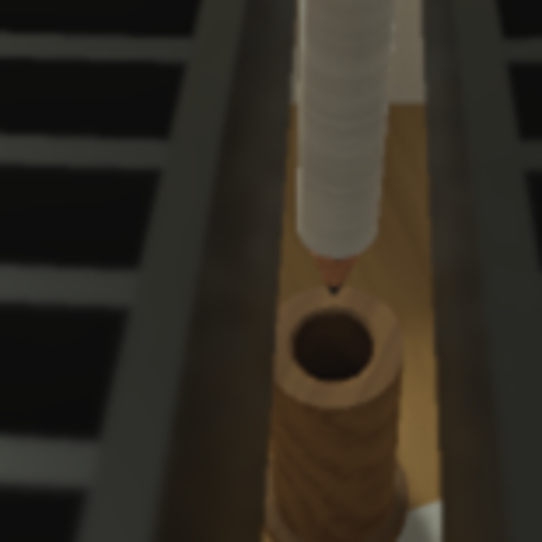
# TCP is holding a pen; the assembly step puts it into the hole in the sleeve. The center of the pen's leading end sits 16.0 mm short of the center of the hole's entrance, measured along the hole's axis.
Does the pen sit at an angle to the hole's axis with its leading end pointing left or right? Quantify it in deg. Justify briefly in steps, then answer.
Leading end at (333, 293)
30 mm back along its center line: (341, 136)
If it were straight, that would be at (334, 141)
The difference has a component of 7.9 px right
At about 10.79 px/mm, that's 7.9 / 10.79 = 0.7 mm
Its upper end leans asin(0.7 / 30) = 1° that way, so its leading end points left
=> Left, 1 degree
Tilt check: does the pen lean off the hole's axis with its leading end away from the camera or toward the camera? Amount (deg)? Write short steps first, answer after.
Leading end at (333, 293)
30 mm back along its center line: (341, 136)
If it were straight, that would be at (334, 141)
The difference has a component of 5.0 px away from the camera
At about 8.88 px/mm, that's 5.0 / 8.88 = 0.6 mm
Its upper end leans asin(0.6 / 30) = 1° that way, so its leading end points toward the camera
=> Toward, 1 degree
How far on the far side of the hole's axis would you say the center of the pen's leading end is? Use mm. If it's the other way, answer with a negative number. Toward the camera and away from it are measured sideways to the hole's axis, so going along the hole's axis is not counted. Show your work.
Leading end at (333, 293), hole at (333, 345)
Gap along the axis ≈ 16.0 mm
Pushed straight in, it lands at (333, 358)
Its miss has a component of 13.1 px toward the camera
Scale that way ≈ 7.71 px/mm
Offset = 13.1 / 7.71 = 1.7 mm
=> -1.7
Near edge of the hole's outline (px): (333, 381)
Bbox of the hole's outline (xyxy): [292, 310, 374, 381]
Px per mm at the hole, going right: 8.9
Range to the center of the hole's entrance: 21.5 cm
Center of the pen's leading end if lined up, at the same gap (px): (333, 279)
